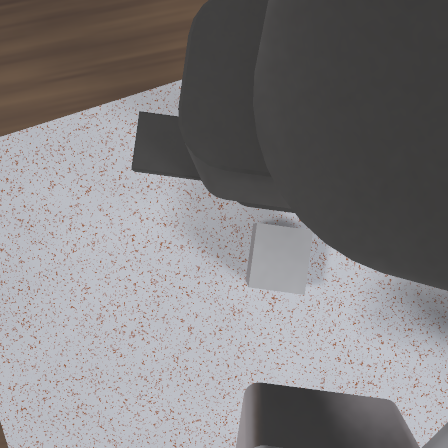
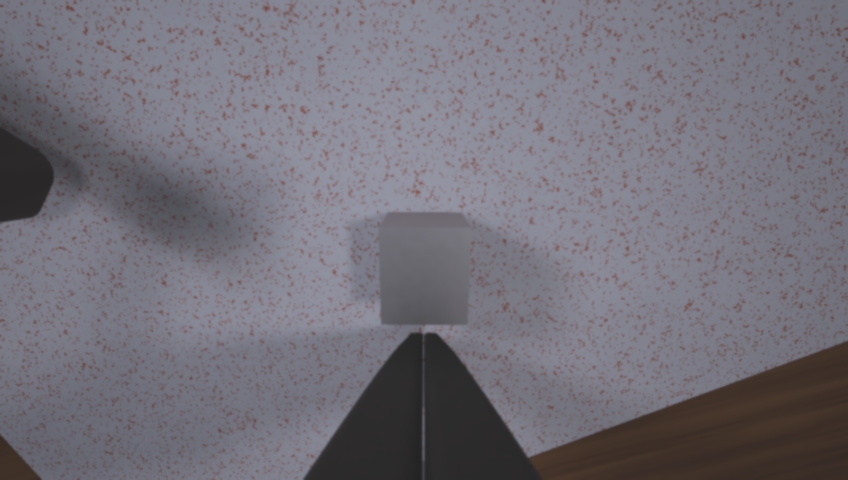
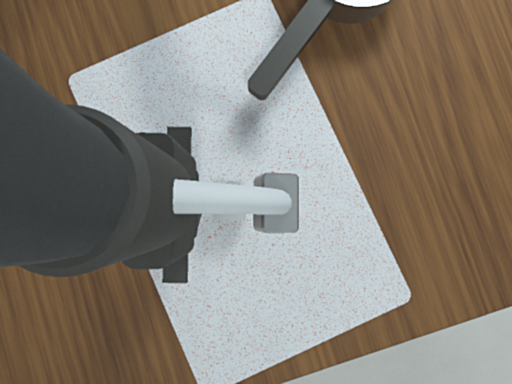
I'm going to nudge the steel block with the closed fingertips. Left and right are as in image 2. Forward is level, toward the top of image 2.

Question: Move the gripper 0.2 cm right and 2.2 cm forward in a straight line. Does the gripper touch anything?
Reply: Yes.
